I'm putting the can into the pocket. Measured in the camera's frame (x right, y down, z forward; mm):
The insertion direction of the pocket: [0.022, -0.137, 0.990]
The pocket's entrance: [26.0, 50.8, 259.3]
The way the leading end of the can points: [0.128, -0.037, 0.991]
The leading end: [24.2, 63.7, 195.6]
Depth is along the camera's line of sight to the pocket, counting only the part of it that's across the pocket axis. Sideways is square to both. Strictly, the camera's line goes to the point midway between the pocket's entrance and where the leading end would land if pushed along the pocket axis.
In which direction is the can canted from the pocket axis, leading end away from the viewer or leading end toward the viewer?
away

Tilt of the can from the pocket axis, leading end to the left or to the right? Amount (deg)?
right, 5°

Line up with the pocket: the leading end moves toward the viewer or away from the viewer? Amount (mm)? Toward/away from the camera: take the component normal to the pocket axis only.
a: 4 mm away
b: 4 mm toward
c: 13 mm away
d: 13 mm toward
b

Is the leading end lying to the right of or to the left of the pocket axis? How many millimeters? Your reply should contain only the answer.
left, 1 mm
